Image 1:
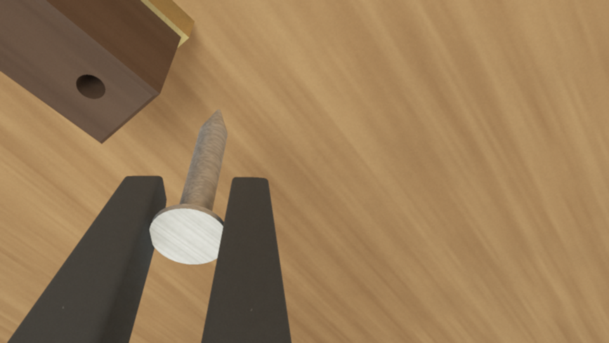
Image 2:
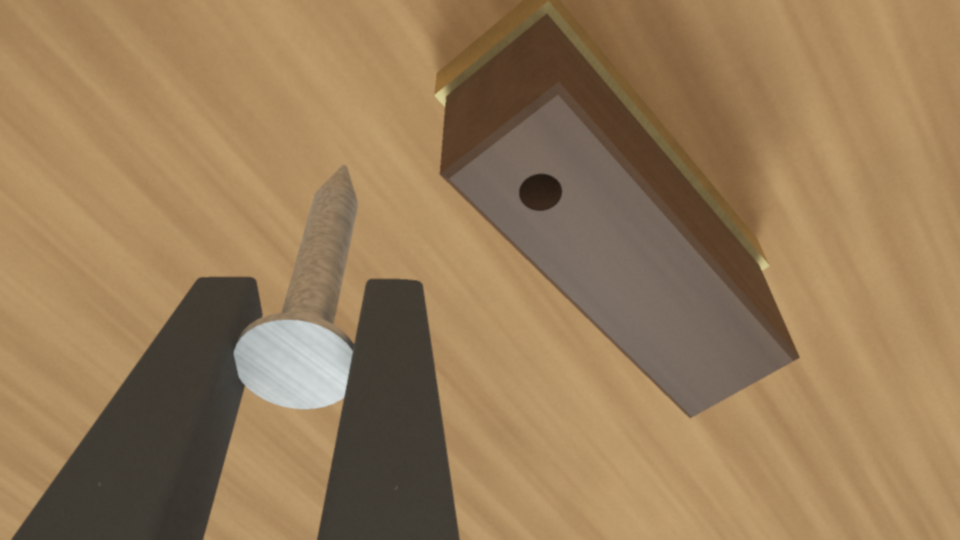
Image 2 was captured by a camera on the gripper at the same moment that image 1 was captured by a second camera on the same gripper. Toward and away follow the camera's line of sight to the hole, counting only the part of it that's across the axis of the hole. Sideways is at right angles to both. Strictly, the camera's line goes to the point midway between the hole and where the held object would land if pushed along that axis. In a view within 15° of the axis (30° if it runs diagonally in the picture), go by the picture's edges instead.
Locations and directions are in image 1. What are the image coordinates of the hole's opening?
(90, 86)
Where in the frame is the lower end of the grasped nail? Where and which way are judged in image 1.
(218, 110)
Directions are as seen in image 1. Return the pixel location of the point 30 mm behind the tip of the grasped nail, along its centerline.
(194, 214)
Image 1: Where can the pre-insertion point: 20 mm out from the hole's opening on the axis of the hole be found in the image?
(54, 151)
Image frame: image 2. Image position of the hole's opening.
(540, 192)
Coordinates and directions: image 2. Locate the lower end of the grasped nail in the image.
(344, 167)
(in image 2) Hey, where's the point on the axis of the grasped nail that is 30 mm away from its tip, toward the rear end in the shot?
(304, 330)
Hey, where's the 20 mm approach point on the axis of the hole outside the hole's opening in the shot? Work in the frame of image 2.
(550, 285)
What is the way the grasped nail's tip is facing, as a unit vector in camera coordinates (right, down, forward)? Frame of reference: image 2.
[0.01, -0.62, 0.78]
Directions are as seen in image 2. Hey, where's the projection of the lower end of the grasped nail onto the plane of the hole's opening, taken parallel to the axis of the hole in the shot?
(345, 161)
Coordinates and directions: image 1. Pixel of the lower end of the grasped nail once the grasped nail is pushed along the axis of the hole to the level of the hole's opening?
(219, 106)
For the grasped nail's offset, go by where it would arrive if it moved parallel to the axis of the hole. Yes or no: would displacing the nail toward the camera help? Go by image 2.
No
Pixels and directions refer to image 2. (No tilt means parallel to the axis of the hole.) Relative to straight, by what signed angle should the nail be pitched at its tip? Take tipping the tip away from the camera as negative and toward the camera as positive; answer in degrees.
-3°
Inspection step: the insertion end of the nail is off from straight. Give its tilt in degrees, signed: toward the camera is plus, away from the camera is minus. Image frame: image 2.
3°
